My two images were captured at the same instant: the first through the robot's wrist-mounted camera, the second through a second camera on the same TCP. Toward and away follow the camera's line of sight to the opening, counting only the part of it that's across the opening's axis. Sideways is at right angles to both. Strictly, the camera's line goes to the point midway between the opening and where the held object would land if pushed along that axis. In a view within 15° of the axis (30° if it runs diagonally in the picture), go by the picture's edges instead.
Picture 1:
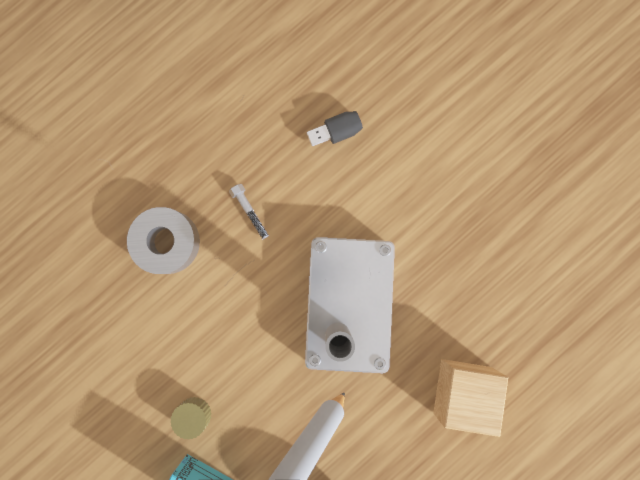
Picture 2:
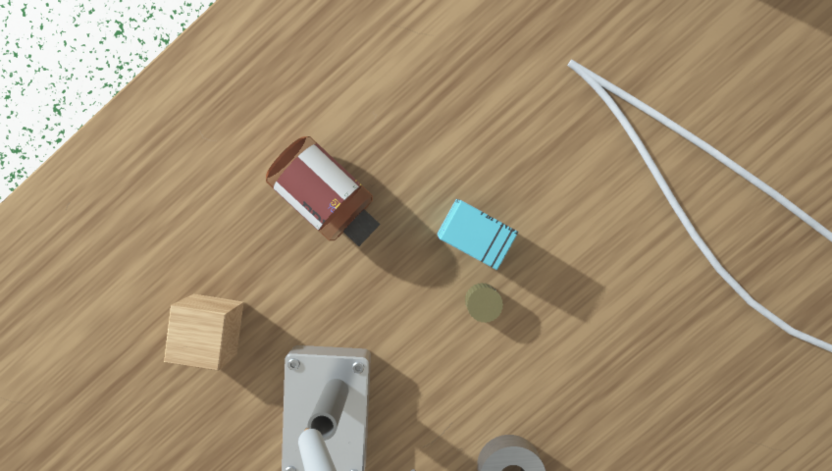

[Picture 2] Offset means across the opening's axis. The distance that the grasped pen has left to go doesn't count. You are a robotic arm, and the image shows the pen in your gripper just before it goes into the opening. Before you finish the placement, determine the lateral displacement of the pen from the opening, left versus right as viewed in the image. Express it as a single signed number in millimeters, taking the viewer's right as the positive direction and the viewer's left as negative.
-6.0 mm

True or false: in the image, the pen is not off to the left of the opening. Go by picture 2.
False

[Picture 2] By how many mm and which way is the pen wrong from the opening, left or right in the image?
6.0 mm left

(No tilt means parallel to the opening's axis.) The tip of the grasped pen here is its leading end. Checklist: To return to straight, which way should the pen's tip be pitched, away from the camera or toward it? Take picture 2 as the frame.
The tip should be pitched 16° toward the camera.

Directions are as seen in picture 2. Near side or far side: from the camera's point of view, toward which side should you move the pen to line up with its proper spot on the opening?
Far side

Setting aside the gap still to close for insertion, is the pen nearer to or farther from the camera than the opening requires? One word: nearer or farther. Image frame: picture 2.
nearer

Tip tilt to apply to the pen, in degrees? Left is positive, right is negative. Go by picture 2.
-11°

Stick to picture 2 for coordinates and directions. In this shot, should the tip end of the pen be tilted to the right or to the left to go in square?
It should be tilted to the right.
